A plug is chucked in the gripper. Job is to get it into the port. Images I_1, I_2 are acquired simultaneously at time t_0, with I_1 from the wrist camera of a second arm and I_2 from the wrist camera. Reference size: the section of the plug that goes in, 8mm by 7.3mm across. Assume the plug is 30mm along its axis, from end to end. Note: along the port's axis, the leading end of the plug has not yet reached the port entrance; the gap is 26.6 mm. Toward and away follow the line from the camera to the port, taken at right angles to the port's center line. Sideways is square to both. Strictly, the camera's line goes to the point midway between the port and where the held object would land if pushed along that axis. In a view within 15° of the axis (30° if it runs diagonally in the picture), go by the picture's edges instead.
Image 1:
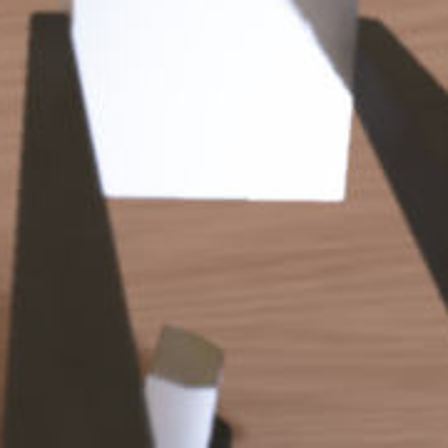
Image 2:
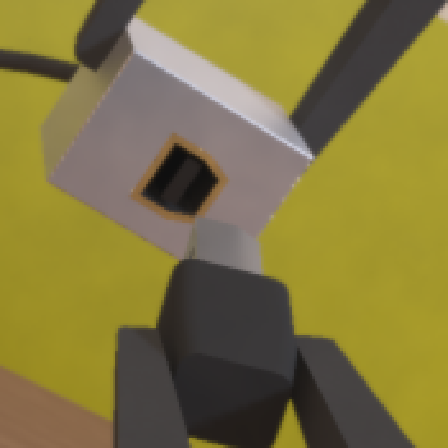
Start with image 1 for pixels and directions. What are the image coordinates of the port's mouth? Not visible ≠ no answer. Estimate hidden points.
(198, 136)
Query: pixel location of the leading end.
(188, 358)
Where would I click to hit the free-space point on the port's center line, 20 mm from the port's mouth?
(189, 298)
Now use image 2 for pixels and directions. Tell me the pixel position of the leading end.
(219, 254)
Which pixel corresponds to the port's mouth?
(182, 183)
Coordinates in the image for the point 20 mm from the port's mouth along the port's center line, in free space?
(203, 242)
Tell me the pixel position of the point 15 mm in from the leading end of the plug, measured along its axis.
(222, 323)
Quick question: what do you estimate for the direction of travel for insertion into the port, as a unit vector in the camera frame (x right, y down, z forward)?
[0.04, -0.23, 0.97]
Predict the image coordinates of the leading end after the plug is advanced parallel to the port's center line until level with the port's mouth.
(189, 174)
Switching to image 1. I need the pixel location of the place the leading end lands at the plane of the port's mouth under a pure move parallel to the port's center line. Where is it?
(201, 143)
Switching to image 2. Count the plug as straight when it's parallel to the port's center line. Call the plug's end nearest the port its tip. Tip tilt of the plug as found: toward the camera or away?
As found, the tip is tilted 3° toward the camera.
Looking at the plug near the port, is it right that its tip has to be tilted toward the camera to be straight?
No
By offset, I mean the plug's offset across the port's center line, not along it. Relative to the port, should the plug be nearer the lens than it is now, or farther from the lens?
Farther
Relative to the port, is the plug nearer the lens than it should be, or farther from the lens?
Nearer
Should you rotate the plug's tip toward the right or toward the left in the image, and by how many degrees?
Toward the left, 8°
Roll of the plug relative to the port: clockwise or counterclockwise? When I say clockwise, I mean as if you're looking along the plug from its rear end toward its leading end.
counterclockwise
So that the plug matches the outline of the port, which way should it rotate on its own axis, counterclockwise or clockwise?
clockwise
